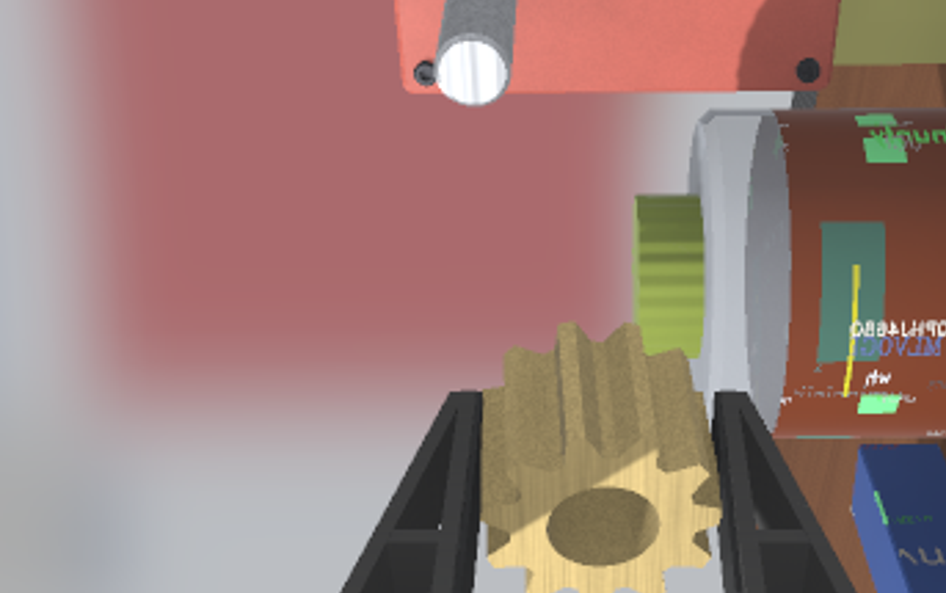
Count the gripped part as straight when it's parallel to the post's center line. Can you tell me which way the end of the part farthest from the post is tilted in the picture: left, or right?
Right
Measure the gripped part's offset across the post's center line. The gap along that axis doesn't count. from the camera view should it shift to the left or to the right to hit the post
to the left
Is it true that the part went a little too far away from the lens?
Yes
